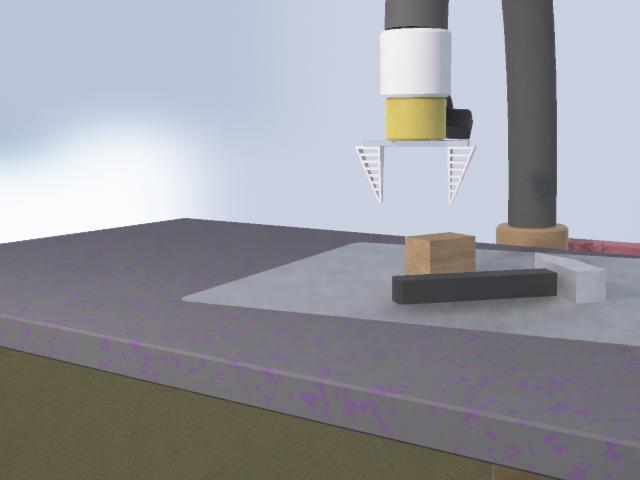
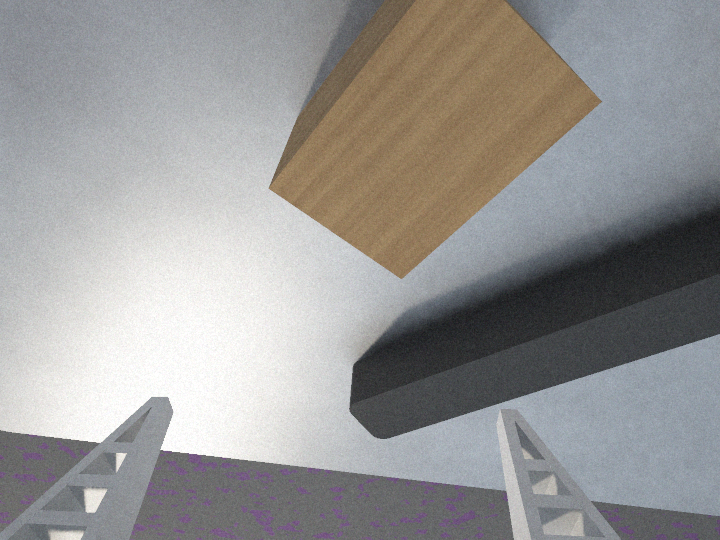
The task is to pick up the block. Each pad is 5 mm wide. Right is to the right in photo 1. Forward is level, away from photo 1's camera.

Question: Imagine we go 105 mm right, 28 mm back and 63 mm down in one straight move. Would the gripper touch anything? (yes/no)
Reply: yes
